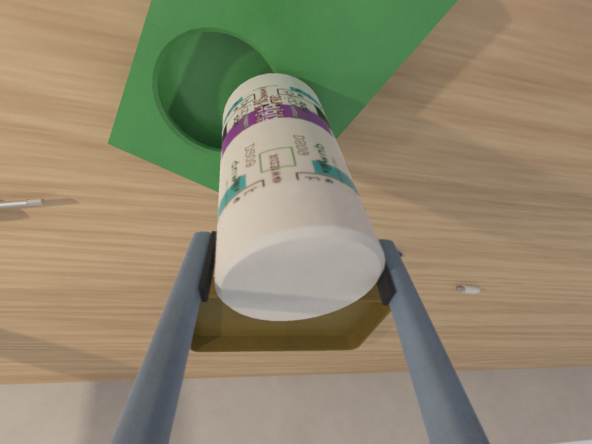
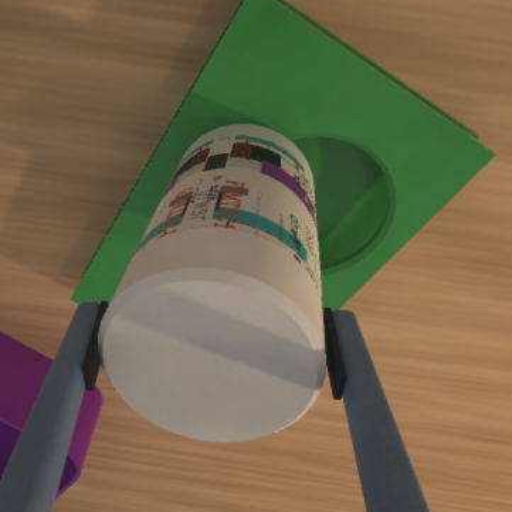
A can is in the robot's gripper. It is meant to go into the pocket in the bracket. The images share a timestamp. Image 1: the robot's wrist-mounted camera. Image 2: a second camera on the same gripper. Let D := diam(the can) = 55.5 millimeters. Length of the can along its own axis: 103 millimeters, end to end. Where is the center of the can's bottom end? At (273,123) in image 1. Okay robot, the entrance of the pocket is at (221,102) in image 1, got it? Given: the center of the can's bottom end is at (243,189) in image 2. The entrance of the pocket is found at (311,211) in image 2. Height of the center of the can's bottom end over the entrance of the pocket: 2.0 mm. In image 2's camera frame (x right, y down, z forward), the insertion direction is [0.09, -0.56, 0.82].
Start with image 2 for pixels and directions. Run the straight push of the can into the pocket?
Not yet. Tilt the can's back end 3 degrees right and 3 degrees away from the camera, pivoting on its leading end. Shift the can 27 mm right and 13 mm away from the camera. Then slide it straight in.
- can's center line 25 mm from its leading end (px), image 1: (278,149)
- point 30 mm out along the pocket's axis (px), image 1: (214,130)
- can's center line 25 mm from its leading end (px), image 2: (237,218)
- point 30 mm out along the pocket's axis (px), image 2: (318,251)
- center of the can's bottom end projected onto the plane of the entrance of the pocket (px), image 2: (243,187)
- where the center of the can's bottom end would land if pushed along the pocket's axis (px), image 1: (273,122)

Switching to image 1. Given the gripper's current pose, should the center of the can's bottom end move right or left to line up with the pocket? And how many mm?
29 mm left
